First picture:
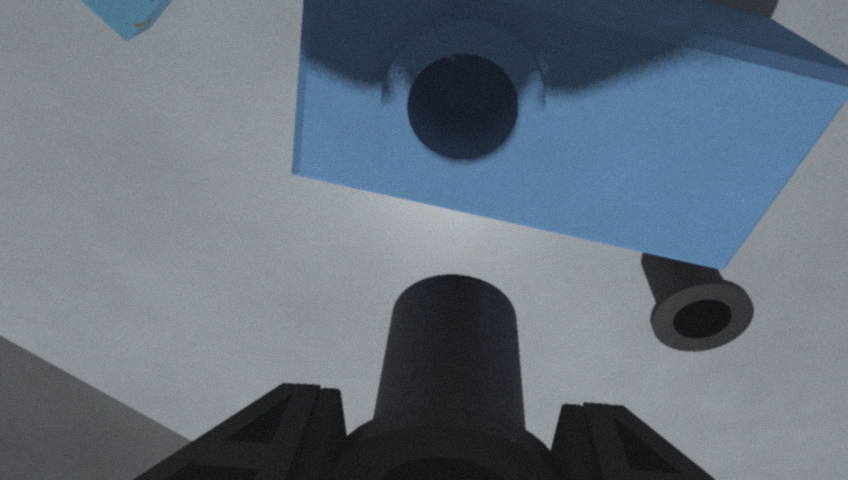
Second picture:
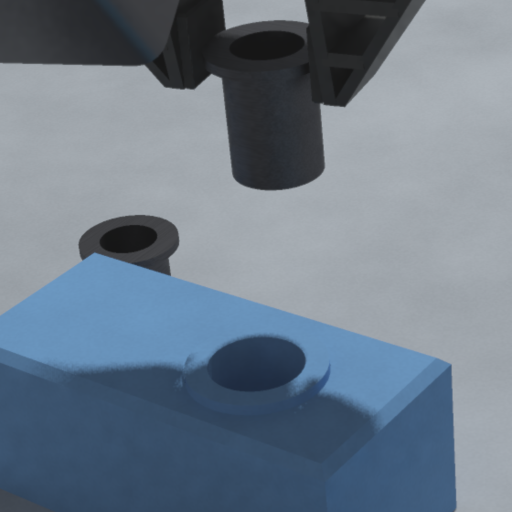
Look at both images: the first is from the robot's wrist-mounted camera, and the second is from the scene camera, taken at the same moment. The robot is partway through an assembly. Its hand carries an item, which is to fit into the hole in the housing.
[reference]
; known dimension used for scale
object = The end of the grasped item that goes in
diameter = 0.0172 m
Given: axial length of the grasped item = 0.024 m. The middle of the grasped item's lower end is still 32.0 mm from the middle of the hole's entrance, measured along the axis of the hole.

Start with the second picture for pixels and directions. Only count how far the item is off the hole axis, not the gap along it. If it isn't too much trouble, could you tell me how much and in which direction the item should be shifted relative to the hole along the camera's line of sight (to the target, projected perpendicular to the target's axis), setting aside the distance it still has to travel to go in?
15.5 mm toward the camera
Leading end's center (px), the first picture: [453, 321]
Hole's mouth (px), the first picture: [462, 109]
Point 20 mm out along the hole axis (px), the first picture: [458, 168]
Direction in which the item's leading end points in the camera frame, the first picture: [0.08, -0.59, 0.80]
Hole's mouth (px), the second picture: [256, 363]
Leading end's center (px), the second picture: [278, 168]
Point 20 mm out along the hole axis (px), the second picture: [246, 271]
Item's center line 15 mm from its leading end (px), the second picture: [271, 94]
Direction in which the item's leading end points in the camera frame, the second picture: [0.08, 0.85, 0.52]
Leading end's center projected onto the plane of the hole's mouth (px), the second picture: [292, 316]
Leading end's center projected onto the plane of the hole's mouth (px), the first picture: [459, 198]
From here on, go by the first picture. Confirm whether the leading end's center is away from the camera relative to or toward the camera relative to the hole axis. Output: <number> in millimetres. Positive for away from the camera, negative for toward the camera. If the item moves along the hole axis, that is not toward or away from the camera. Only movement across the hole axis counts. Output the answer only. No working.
+17.3
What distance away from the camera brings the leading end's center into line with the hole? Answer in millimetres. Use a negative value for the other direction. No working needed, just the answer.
-17.3
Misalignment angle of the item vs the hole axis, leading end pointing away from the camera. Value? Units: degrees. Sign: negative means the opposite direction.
0.0
